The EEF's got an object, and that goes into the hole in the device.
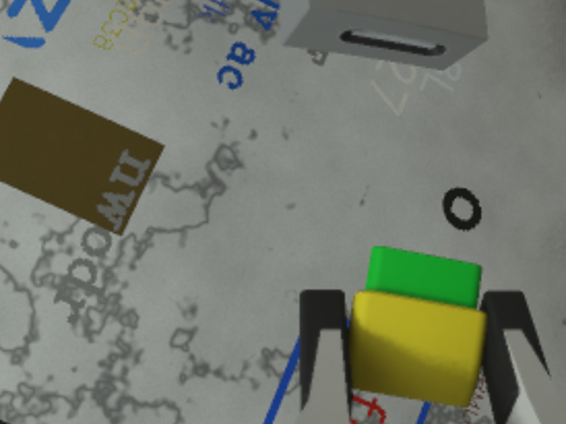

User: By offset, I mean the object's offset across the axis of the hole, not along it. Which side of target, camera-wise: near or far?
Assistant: Far.
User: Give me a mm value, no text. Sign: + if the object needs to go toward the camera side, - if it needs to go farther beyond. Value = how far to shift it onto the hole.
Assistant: 7.7
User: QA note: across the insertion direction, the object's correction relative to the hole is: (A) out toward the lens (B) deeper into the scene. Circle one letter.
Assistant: A
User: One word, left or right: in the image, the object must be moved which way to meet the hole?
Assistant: left
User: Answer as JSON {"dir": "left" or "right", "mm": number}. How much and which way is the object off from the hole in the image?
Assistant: {"dir": "right", "mm": 5.3}
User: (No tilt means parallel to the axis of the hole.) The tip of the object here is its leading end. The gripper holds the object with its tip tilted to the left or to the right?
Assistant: The tip is tilted to the right.
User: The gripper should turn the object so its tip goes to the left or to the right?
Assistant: So the tip goes to the left.
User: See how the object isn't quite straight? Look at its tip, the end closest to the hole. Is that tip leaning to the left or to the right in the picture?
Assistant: Right
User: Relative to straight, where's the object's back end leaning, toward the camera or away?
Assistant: It's leaning toward the camera.
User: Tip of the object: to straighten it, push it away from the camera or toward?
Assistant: Toward
